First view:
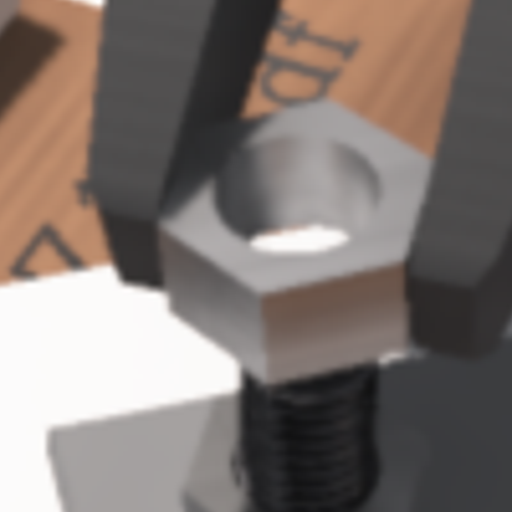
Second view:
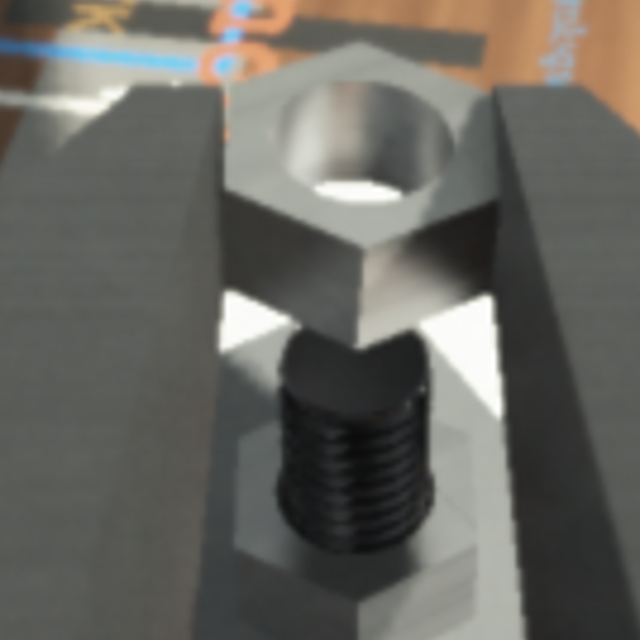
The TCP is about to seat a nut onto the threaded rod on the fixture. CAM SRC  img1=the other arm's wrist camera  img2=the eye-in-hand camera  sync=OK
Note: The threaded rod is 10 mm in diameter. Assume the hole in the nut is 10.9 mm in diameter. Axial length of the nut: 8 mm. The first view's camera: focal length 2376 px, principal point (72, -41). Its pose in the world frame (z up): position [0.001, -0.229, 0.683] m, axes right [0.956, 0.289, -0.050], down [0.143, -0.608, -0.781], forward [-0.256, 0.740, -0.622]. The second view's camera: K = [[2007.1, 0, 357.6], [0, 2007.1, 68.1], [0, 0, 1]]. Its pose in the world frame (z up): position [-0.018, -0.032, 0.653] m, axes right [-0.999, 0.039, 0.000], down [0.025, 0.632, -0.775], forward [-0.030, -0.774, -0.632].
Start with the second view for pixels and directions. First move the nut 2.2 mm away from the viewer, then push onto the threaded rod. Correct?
No. That move goes the wrong way. Tilt the nut's tail end 3 degrees to the left, pivoting on its bottom. Move the nut 2.2 mm toward the viewer. Then slide it straight on.
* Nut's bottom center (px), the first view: (302, 285)
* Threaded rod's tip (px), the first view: (308, 344)
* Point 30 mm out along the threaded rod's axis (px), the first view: (314, 11)
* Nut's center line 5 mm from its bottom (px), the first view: (298, 231)
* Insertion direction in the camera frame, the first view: [0.05, 0.78, 0.62]
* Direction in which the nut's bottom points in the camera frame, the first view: [0.11, 0.79, 0.61]
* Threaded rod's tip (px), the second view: (355, 359)
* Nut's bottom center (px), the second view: (353, 242)
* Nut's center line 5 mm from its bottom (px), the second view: (358, 182)
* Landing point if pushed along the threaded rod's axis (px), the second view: (353, 333)
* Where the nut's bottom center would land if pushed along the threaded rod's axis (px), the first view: (301, 367)
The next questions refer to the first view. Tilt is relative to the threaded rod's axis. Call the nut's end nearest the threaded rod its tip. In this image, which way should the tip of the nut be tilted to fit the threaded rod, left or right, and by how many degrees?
Left, 3 degrees
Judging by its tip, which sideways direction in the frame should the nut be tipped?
Left
